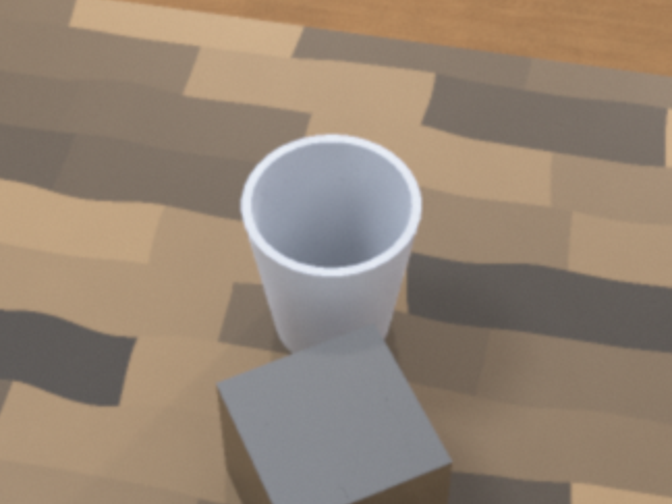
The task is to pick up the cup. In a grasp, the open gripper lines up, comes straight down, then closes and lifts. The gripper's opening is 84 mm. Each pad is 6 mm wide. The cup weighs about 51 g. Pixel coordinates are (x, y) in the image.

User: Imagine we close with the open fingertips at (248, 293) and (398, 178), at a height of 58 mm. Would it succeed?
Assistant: Yes.
